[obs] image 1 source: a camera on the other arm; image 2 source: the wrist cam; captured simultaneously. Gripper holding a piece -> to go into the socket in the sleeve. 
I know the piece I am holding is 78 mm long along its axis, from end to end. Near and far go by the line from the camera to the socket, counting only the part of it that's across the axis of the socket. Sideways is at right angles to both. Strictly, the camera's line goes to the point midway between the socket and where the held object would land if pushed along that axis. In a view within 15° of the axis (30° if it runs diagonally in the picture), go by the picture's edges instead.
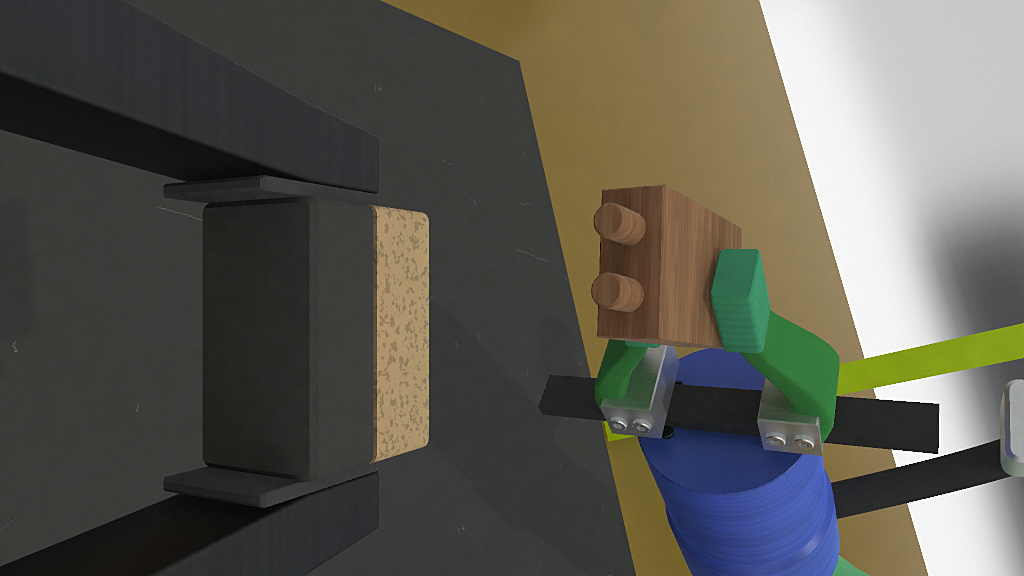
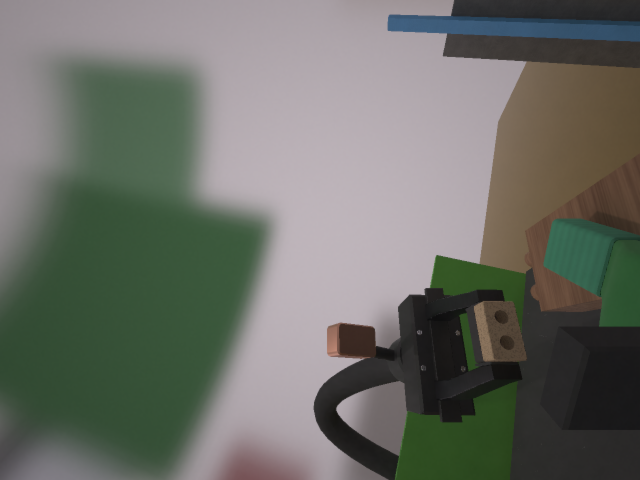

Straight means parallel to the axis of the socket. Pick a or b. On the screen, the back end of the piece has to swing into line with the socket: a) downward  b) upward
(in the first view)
b

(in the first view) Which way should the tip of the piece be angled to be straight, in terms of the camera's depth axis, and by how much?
Toward the camera, 4°

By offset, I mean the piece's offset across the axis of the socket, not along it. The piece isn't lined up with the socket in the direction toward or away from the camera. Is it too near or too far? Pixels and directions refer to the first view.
Too near

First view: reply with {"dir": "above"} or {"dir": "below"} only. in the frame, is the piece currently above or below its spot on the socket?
{"dir": "above"}

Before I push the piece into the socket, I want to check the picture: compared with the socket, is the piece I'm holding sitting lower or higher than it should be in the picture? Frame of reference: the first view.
higher

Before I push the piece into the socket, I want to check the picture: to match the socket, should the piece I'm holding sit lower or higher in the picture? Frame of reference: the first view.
lower
